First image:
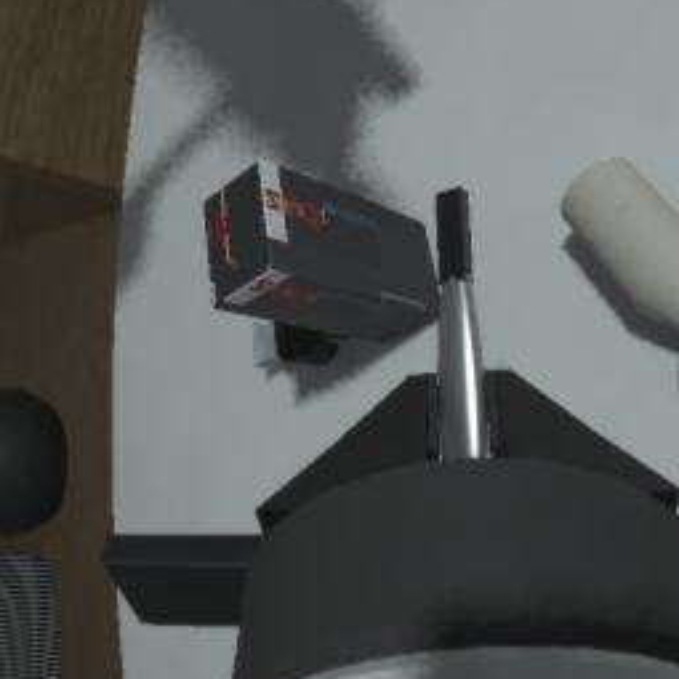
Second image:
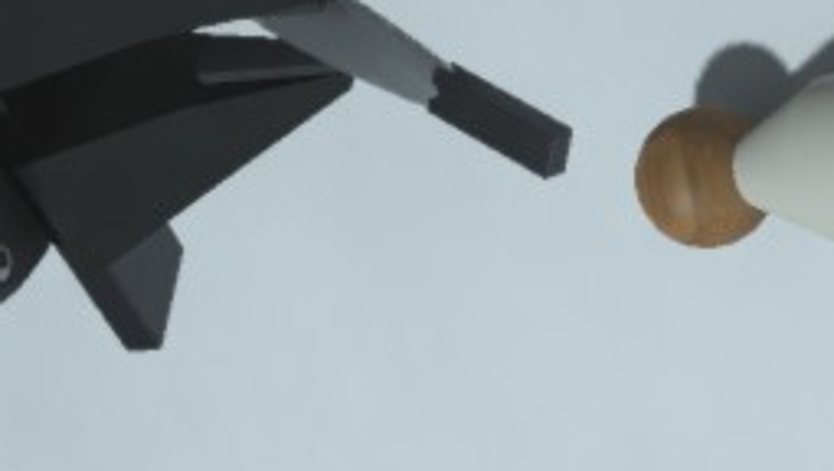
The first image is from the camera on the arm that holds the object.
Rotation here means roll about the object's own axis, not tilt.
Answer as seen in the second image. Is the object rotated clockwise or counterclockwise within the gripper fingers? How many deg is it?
32° clockwise
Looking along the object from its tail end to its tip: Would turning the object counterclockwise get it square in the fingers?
no
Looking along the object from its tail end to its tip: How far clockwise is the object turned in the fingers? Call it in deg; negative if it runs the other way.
-32
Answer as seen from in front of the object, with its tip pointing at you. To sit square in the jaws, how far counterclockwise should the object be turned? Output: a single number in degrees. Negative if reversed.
+32
